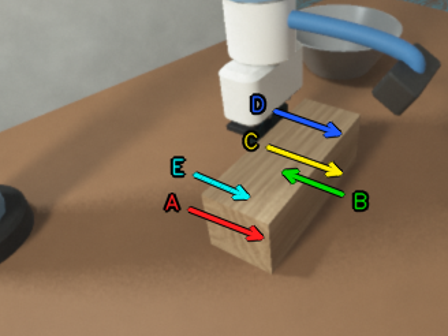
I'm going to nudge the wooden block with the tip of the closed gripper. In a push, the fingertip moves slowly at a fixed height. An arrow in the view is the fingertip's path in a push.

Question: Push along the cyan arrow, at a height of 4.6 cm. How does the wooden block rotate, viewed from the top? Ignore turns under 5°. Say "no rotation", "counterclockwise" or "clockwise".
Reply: counterclockwise

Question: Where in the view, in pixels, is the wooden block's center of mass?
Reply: (290, 175)
